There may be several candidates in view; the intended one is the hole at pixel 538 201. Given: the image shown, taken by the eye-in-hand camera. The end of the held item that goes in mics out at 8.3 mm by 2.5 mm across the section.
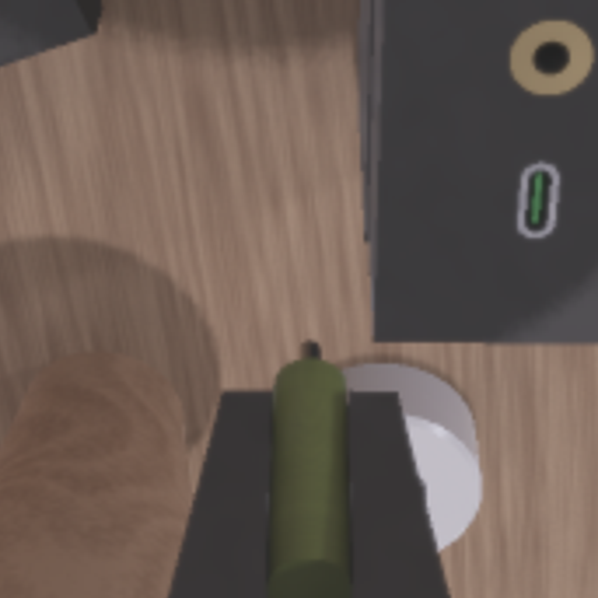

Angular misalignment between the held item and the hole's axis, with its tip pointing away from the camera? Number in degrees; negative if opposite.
0

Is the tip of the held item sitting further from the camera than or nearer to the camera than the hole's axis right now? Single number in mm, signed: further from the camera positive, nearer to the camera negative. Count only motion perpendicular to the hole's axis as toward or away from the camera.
+12.9

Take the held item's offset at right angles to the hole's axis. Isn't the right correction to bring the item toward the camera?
Yes

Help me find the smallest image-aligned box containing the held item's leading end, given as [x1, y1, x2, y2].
[299, 339, 321, 395]

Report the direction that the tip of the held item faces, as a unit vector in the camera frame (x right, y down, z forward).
[0.01, -0.56, 0.83]

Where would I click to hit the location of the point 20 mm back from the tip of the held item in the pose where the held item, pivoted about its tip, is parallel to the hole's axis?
(309, 479)

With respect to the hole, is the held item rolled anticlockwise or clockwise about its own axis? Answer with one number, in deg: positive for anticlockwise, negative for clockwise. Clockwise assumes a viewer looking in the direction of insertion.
0

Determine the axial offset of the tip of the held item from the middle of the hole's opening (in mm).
11.0

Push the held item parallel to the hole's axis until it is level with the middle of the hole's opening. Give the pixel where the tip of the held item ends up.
(310, 313)

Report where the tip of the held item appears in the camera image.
(310, 367)

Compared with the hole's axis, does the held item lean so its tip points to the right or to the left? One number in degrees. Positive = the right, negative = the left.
0

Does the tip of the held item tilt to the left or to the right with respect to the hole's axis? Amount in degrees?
0°
